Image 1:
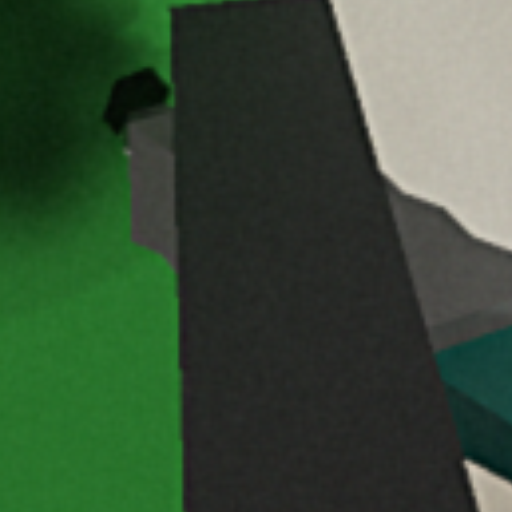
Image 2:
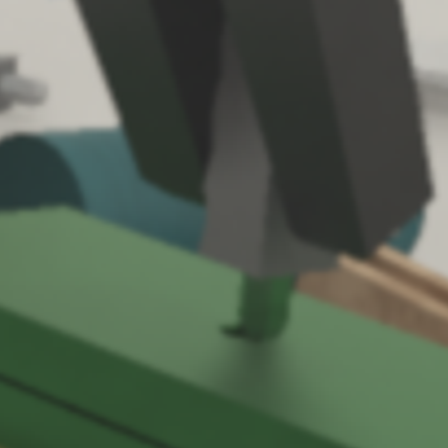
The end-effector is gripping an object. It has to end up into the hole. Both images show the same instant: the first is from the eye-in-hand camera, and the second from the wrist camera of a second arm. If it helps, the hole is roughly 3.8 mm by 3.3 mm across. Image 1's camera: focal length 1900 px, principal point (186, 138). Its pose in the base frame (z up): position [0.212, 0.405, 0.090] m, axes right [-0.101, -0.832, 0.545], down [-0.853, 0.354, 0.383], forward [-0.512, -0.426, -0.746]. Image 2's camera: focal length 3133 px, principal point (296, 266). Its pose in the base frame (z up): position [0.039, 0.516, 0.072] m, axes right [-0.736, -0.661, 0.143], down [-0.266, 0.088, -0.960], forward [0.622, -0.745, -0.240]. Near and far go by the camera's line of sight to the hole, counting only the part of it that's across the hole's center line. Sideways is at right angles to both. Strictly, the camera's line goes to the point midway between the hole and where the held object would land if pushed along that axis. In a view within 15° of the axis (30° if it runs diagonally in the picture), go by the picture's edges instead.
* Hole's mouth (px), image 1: (137, 104)
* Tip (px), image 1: (141, 128)
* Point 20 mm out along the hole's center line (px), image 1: (393, 284)
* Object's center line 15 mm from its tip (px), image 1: (317, 253)
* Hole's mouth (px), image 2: (247, 332)
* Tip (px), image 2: (261, 335)
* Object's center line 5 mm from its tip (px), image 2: (269, 260)
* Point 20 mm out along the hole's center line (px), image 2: (291, 31)
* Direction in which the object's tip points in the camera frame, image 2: [-0.10, 0.97, 0.23]
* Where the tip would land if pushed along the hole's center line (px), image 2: (260, 338)
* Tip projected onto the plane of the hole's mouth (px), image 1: (139, 127)

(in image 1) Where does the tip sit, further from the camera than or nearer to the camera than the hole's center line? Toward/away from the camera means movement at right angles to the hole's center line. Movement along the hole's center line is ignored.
Further

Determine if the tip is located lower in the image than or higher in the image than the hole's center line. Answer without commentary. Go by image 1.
Lower

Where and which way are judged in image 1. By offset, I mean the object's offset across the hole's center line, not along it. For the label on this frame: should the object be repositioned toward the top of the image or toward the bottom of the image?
Top

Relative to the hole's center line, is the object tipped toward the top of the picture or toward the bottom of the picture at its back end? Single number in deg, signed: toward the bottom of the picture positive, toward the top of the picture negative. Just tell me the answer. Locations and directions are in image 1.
-0.3

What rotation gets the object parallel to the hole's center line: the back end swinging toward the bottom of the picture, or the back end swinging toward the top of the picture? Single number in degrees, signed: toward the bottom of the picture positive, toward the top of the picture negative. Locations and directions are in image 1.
+0.3

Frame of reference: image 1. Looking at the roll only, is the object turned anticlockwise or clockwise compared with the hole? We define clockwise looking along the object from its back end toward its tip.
Clockwise

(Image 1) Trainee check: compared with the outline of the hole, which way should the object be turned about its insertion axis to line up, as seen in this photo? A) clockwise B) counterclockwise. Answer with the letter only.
B

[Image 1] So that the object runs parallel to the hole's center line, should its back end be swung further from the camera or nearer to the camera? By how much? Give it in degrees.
Further, 2.3°
